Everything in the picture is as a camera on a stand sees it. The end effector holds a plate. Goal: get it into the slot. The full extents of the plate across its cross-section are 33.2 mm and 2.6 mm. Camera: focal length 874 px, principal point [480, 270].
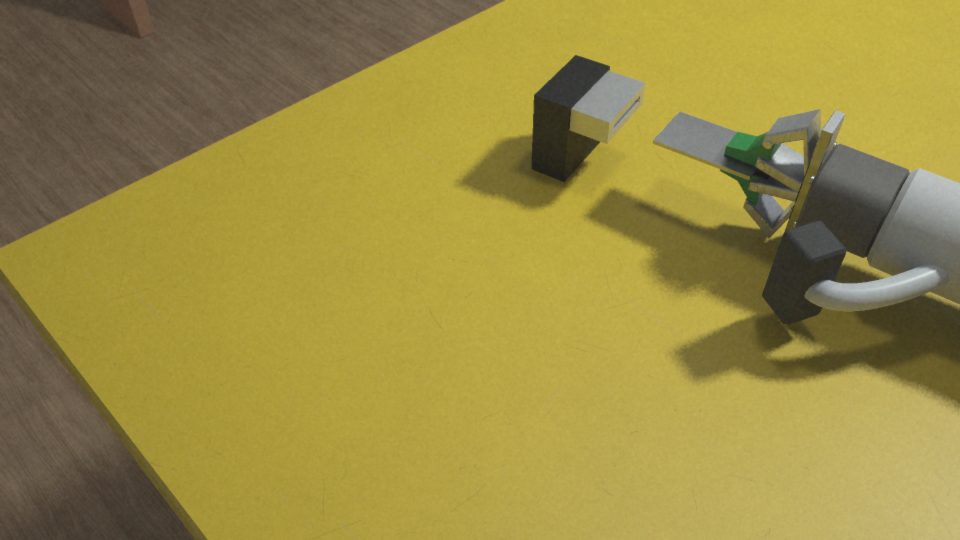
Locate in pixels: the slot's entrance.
[626, 113]
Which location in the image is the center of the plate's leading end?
[666, 127]
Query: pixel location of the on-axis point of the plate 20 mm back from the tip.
[696, 138]
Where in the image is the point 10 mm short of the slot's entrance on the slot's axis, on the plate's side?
[641, 118]
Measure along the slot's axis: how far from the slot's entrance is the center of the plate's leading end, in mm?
26.5 mm
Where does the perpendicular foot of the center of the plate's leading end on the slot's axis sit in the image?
[666, 127]
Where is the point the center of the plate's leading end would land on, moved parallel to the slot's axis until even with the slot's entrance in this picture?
[626, 113]
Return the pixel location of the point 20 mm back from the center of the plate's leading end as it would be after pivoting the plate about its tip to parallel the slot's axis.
[697, 138]
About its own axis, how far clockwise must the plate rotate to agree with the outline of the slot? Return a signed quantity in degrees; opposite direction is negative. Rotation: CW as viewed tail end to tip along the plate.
2
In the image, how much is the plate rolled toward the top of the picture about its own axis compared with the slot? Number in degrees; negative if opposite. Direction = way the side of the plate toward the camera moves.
-2
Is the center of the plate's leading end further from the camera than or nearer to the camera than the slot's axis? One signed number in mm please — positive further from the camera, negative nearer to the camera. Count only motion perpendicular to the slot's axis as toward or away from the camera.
-1.4
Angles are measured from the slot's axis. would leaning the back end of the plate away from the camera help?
yes
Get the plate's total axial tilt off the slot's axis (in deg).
3
